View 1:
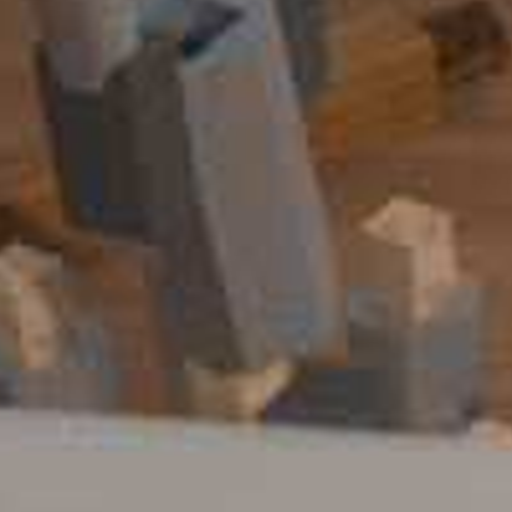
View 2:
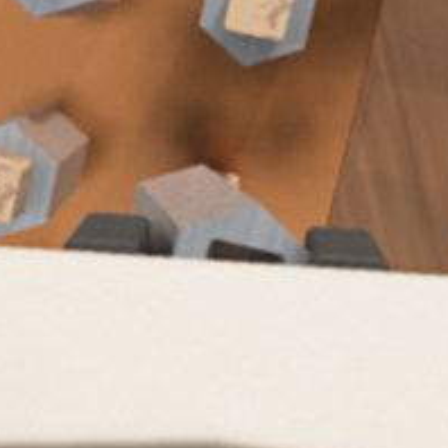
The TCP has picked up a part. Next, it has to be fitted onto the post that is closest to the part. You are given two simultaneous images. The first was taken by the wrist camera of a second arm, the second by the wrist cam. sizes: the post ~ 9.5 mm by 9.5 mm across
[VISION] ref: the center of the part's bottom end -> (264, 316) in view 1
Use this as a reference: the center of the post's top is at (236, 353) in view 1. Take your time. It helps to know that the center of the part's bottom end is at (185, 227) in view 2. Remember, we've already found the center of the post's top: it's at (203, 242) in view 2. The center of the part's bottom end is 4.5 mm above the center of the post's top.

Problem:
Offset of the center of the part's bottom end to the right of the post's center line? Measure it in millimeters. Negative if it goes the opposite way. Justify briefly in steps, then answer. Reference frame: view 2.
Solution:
Leading end at (185, 227), post at (203, 242)
Gap along the axis ≈ 4.5 mm
Pushed straight on, it lands at (186, 222)
Its miss has a component of 16.9 px to the left
Scale that way ≈ 6.16 px/mm
Offset = 16.9 / 6.16 = 2.7 mm
Answer: -2.7

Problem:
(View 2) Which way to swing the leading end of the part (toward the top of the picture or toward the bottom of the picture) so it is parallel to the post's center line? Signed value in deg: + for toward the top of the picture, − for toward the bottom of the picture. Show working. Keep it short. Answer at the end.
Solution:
Leading end at (185, 227)
20 mm back along its center line: (206, 249)
If it were straight, that would be at (179, 250)
The difference has a component of 0.7 px toward the top of the picture
At about 6.86 px/mm, that's 0.7 / 6.86 = 0.1 mm
Its tail end leans asin(0.1 / 20) = 0° that way
Answer: 0

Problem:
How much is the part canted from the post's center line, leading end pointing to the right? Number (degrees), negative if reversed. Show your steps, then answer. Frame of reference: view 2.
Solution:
Leading end at (185, 227)
20 mm back along its center line: (206, 249)
If it were straight, that would be at (179, 250)
The difference has a component of 26.2 px to the right
At about 6.97 px/mm, that's 26.2 / 6.97 = 3.8 mm
Its tail end leans asin(3.8 / 20) = 11° that way, so its leading end points to the left
Answer: -11

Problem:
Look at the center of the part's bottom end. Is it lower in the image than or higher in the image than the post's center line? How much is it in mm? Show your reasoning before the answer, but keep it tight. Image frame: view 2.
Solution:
Leading end at (185, 227), post at (203, 242)
Gap along the axis ≈ 4.5 mm
Pushed straight on, it lands at (186, 222)
Its miss has a component of 19.5 px toward the top of the picture
Scale that way ≈ 6.08 px/mm
Offset = 19.5 / 6.08 = 3.2 mm
Answer: Higher, 3.2 mm
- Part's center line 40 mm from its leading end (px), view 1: (195, 63)
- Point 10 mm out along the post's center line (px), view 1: (226, 287)
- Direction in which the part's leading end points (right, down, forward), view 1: [0.10, 0.69, 0.72]
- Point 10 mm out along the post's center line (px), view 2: (201, 253)
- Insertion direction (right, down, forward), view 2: [0.04, -0.15, 0.99]
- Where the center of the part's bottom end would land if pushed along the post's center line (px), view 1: (268, 345)

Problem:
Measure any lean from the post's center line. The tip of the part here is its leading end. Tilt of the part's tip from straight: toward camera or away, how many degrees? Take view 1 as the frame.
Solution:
Away, 9°

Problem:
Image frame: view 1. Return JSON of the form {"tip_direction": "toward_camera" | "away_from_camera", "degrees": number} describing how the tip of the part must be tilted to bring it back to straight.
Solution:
{"tip_direction": "toward_camera", "degrees": 9}

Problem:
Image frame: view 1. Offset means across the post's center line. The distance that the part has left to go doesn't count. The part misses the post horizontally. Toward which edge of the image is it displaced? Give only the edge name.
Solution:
right

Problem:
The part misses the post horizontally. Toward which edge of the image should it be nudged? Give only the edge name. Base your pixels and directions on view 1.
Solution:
left
